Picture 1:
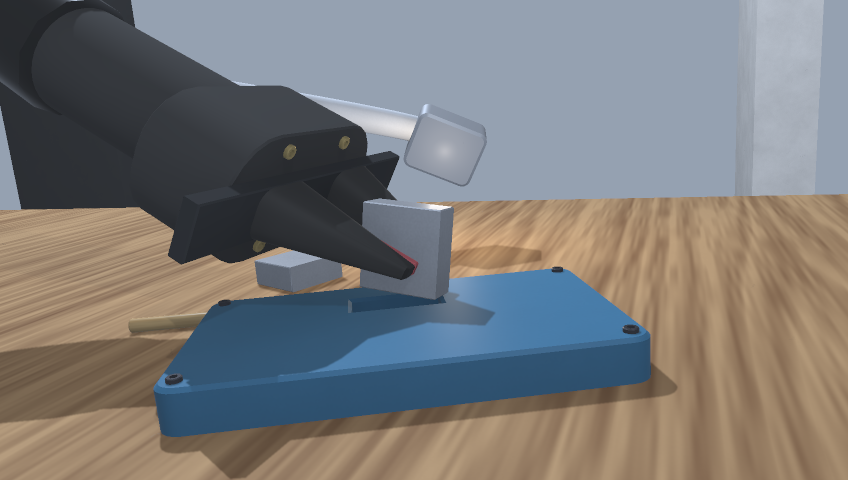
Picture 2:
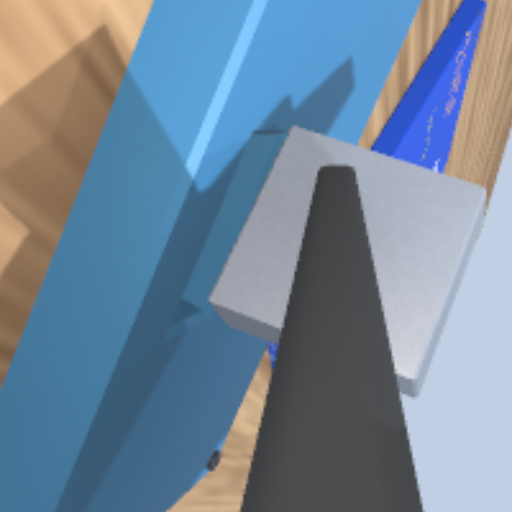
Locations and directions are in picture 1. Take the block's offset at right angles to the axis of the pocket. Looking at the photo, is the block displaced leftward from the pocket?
No
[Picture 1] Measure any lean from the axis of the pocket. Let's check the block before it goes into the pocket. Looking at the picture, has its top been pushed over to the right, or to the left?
Right
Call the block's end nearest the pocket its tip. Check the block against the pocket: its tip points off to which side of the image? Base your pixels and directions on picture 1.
Left
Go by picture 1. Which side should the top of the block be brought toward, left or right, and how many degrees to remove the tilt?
Left, 8°
